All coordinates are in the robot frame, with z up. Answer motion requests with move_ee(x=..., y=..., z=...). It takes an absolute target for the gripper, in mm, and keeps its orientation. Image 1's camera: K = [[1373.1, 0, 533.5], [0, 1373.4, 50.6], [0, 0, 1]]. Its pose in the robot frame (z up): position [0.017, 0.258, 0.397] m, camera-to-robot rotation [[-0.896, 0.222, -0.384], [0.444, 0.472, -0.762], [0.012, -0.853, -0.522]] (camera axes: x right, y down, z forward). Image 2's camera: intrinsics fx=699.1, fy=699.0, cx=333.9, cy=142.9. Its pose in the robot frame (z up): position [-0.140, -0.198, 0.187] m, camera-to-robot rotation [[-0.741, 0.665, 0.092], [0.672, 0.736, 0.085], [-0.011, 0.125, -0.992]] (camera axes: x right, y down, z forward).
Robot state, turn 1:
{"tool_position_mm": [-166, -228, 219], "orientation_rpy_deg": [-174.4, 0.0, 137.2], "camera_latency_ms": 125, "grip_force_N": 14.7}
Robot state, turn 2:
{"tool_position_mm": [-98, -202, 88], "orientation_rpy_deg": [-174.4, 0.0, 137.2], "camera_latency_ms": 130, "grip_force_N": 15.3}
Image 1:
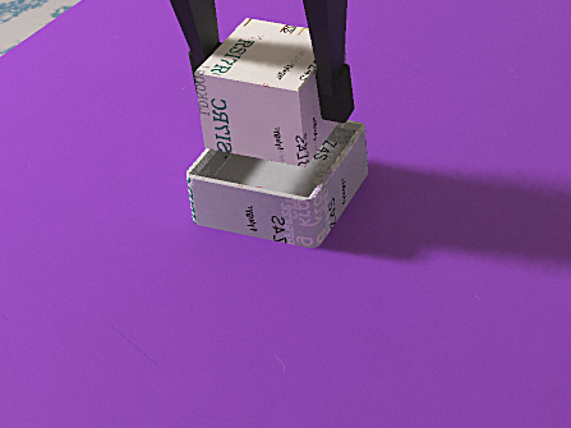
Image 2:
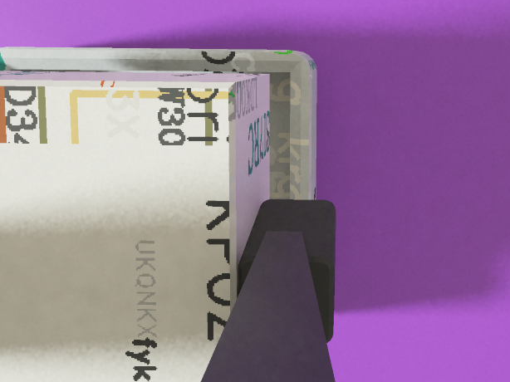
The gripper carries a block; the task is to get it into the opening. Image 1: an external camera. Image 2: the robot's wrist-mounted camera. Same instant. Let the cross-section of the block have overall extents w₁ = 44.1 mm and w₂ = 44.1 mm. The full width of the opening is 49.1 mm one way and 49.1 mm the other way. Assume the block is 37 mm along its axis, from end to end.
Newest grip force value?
15.3 N
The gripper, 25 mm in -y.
move_ee(x=-98, y=-227, z=88)
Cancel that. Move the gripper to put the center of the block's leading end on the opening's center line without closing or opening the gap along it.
move_ee(x=-96, y=-200, z=88)
